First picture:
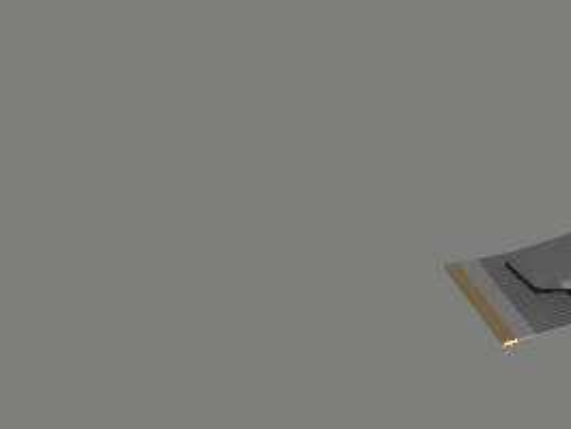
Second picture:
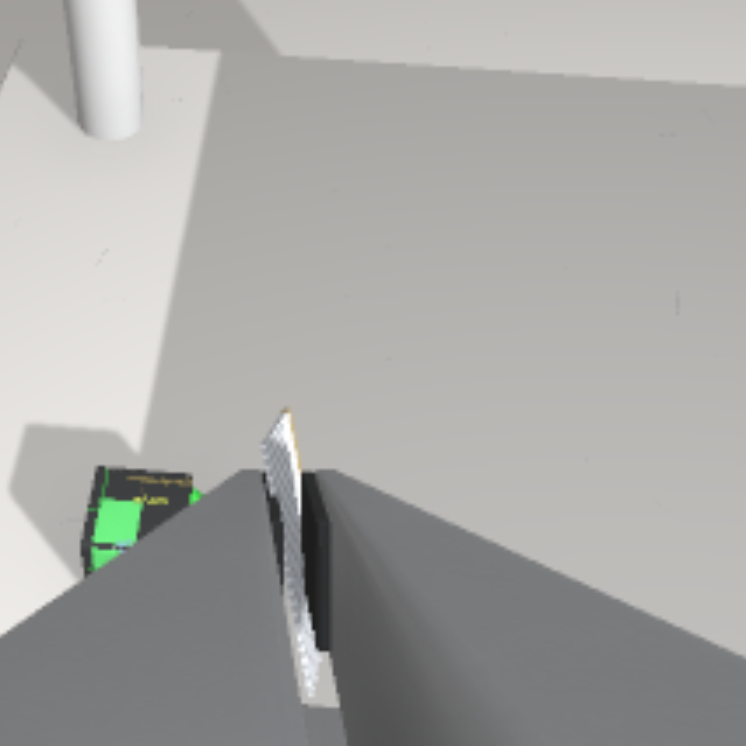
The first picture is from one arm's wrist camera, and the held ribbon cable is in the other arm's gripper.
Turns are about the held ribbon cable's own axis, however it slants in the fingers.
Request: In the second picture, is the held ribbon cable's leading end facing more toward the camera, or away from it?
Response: away

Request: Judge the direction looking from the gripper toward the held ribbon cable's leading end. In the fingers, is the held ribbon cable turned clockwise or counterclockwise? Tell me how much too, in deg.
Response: counterclockwise, 11°

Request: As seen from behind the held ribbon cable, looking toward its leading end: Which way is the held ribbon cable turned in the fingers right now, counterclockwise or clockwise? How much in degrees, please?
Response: counterclockwise, 11°

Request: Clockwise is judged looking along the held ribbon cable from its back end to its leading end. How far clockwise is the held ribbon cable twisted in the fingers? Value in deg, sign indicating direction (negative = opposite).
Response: -11

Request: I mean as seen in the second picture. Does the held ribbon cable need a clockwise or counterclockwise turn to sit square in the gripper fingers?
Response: clockwise
